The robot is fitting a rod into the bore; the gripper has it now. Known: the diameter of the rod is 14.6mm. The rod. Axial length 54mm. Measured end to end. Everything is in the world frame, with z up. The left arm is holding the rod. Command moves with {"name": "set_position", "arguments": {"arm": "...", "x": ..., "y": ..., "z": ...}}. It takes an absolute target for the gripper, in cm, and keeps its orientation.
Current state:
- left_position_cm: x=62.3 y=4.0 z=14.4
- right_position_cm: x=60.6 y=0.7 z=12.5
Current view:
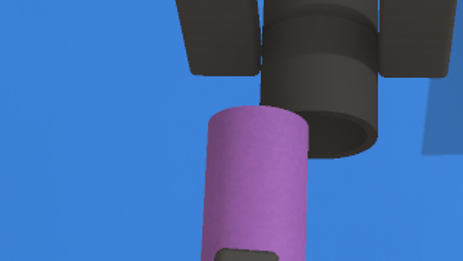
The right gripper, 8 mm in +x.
{"name": "set_position", "arguments": {"arm": "right", "x": 61.4, "y": 0.7, "z": 12.5}}
